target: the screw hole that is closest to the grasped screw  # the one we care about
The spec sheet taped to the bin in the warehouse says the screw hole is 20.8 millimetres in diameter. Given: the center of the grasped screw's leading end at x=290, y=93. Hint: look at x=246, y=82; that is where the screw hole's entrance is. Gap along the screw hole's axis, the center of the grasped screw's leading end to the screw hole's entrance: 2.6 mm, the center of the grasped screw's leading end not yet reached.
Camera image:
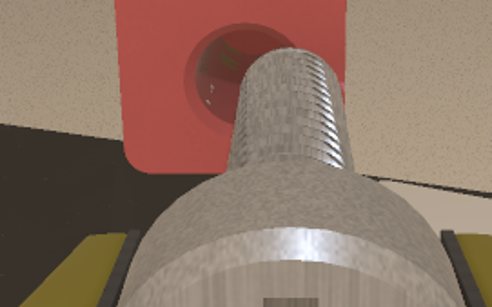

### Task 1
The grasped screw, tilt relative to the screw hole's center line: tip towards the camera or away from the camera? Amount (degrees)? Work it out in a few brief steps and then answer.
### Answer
If it were straight, the grasped screw would be seen about 23° from end-on
It's seen about 23° from end-on
Its back end leans 23 - 23 = 0°
So: 0°
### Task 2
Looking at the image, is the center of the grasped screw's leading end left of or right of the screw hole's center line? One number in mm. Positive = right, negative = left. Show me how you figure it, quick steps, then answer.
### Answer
Tip at x=290, y=93, screw hole at x=246, y=82
Gap along the axis ≈ 2.6 mm
Pushed straight in, it lands at x=290, y=88
Its miss has a component of 44.3 px right
Scale that way ≈ 5.05 px/mm
Offset = 44.3 / 5.05 = 8.8 mm
So: 8.8
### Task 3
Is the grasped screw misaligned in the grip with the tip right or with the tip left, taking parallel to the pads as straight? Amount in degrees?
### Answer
0°
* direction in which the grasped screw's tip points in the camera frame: [0.01, -0.26, 0.97]
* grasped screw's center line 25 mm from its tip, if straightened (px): x=290, y=152
